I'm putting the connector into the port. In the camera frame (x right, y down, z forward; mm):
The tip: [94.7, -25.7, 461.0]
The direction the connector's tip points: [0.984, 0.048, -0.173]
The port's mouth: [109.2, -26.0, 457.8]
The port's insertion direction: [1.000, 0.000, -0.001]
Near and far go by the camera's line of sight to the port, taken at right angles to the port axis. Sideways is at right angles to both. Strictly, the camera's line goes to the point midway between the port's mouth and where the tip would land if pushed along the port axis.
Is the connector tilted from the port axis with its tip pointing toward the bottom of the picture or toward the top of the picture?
Down

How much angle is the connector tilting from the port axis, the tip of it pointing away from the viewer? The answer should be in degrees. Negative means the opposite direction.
-10

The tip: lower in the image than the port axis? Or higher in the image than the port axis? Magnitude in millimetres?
0.5 mm lower

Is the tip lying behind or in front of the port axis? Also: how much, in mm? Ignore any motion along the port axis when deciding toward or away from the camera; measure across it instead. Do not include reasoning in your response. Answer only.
3.1 mm behind
